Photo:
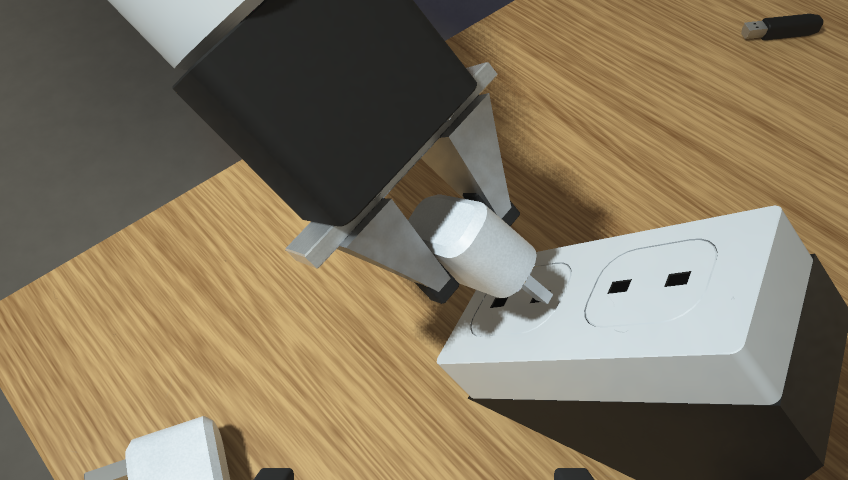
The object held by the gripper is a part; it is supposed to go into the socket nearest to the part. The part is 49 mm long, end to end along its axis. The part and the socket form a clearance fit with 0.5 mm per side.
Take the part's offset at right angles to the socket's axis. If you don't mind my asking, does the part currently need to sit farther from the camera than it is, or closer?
farther
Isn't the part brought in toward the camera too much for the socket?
Yes
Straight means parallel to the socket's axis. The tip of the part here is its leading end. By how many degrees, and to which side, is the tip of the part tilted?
7.7° to the right
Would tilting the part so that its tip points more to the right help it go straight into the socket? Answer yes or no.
no
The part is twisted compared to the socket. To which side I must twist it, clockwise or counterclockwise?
Counterclockwise
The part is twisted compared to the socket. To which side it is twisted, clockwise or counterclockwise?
Clockwise
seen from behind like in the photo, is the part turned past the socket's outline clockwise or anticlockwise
clockwise
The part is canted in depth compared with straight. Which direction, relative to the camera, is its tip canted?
Away from the camera
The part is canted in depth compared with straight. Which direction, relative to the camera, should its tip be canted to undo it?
Toward the camera
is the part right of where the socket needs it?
yes
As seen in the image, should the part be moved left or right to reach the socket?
Left
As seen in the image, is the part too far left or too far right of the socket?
Too far right
